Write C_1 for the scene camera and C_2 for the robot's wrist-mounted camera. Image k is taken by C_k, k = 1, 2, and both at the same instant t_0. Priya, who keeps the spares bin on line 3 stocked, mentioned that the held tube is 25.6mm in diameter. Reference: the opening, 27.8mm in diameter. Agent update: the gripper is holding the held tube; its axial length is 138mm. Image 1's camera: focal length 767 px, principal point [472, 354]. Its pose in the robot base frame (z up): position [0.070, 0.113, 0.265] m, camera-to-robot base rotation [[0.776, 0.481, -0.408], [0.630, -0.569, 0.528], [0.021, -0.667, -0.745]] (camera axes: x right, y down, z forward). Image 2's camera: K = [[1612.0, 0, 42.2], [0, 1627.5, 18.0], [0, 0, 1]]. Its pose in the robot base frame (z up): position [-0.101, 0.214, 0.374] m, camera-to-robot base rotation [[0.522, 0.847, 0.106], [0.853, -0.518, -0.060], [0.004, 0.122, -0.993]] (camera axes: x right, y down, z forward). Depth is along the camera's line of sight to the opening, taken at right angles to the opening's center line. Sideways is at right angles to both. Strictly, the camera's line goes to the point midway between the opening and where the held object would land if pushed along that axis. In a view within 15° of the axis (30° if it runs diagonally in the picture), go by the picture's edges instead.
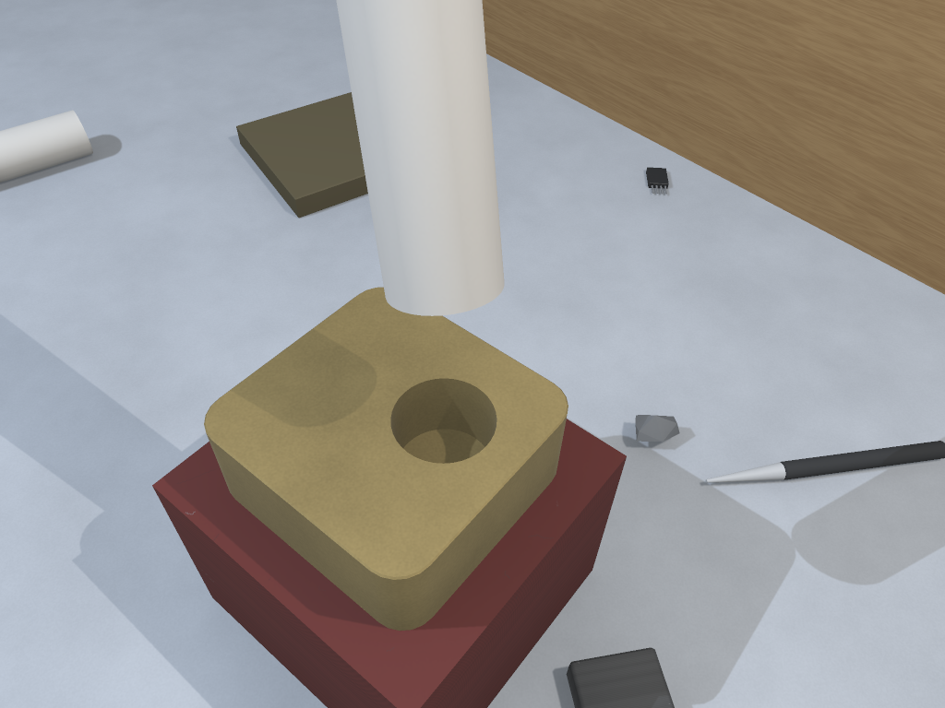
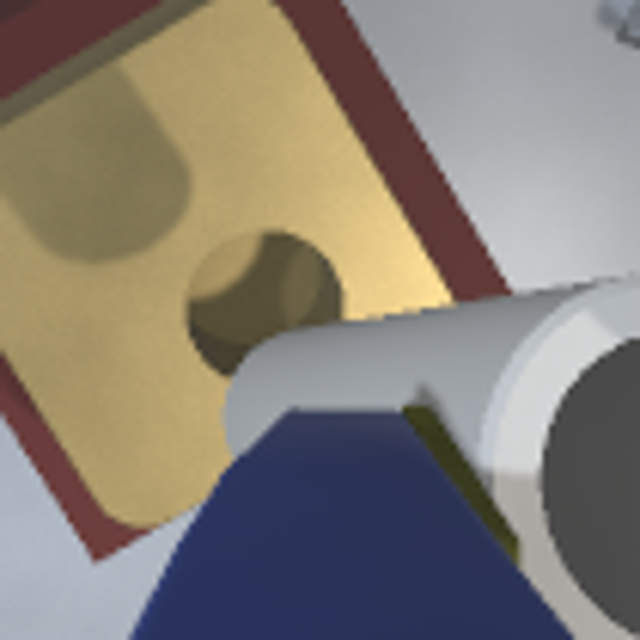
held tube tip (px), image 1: [444, 288]
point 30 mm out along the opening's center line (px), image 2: [292, 367]
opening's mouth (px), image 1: [443, 418]
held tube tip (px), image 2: [312, 420]
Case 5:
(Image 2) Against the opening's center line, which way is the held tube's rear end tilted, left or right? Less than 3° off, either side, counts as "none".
right
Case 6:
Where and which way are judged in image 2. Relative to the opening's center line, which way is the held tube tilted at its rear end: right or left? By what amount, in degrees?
right, 8°
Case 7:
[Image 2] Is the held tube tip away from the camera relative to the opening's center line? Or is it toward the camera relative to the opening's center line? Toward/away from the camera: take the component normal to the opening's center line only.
away
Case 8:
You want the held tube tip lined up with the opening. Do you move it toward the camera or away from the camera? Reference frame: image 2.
toward
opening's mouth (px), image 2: [264, 309]
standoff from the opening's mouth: 48 mm
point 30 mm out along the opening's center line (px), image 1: [443, 341]
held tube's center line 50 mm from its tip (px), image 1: [414, 39]
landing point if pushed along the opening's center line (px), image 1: [445, 423]
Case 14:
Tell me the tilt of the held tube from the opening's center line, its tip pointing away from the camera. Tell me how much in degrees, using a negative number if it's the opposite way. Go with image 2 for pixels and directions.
18
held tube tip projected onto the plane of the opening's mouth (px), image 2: [265, 317]
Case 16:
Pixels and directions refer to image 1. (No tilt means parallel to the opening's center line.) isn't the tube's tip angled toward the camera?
yes
